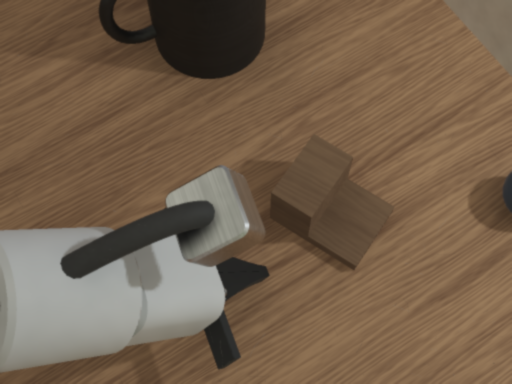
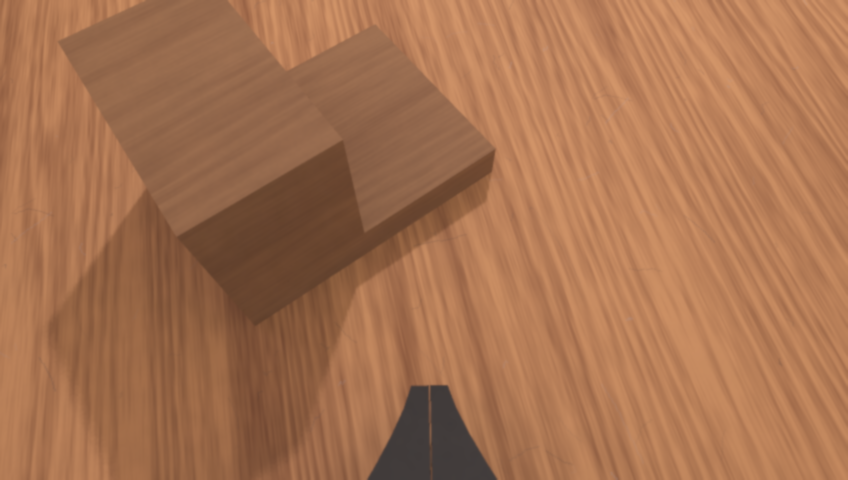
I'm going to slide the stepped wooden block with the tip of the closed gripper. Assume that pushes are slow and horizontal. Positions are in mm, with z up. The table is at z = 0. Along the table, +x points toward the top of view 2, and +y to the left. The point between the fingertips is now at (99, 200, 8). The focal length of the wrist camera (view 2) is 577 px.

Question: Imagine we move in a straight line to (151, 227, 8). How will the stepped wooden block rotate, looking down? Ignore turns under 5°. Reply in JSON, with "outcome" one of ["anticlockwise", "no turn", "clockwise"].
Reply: {"outcome": "anticlockwise"}
